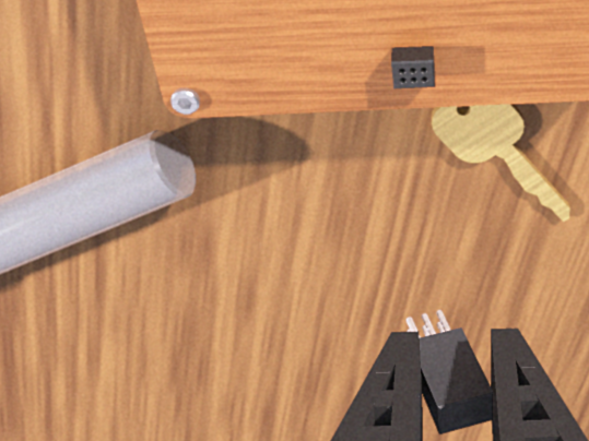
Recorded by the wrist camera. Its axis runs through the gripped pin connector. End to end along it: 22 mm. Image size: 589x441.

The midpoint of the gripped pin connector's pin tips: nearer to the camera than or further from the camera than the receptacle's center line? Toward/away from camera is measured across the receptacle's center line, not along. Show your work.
Leading end at (424, 321), receptacle at (413, 75)
Gap along the axis ≈ 89.9 mm
Pushed straight in, it lands at (425, 49)
Its miss has a component of 26.3 px nearer to the camera
Scale that way ≈ 3.72 px/mm
Offset = 26.3 / 3.72 = 7.1 mm
=> nearer
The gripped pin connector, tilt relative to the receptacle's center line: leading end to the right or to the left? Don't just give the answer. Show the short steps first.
Leading end at (424, 321)
20 mm back along its center line: (462, 406)
If it were straight, that would be at (424, 416)
The difference has a component of 38.4 px to the right
At about 6.71 px/mm, that's 38.4 / 6.71 = 5.7 mm
Its rear end leans asin(5.7 / 20) = 17° that way, so its leading end points to the left
=> left
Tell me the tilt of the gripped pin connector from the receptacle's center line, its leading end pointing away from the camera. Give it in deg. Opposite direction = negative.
4
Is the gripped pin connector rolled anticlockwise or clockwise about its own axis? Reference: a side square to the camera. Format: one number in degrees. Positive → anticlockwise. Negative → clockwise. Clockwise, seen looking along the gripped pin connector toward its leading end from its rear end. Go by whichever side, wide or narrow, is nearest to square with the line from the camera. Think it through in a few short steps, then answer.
Across its leading end, its midline runs from (407, 325) to (441, 317)
Square to the camera, that would run from (408, 329) to (440, 314)
So it's rolled about 15° clockwise
=> -15
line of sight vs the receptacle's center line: 31 deg
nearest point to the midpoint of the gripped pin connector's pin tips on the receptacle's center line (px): (407, 351)
